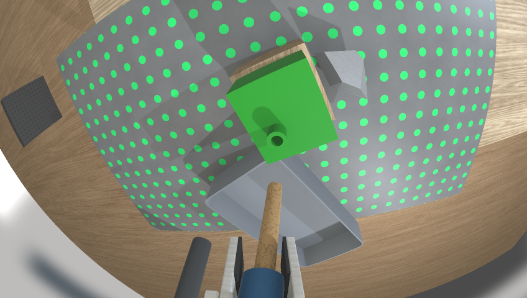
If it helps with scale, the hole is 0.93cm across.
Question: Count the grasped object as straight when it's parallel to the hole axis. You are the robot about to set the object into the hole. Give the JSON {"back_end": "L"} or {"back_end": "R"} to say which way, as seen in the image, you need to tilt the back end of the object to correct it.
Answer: {"back_end": "R"}
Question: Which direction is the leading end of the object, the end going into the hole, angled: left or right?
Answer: right
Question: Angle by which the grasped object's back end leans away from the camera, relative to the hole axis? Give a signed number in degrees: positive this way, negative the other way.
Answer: -6.6
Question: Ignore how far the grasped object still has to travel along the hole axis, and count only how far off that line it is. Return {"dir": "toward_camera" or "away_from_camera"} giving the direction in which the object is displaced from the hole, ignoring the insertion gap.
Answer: {"dir": "away_from_camera"}
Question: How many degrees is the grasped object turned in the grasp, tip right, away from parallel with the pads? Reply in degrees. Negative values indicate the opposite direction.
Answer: 6.7
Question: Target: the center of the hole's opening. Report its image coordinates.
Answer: (276, 141)
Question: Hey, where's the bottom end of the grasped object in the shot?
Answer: (274, 187)
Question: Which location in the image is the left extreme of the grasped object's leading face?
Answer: (267, 187)
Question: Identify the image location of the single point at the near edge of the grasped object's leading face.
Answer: (275, 181)
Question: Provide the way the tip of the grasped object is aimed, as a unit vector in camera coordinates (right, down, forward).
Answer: [0.12, -0.45, 0.88]
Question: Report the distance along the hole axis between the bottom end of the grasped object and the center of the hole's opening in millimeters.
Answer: 46.3 mm
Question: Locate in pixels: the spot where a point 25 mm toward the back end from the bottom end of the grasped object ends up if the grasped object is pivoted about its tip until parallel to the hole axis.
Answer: (272, 221)
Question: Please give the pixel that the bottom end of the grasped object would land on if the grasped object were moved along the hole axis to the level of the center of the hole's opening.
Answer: (277, 145)
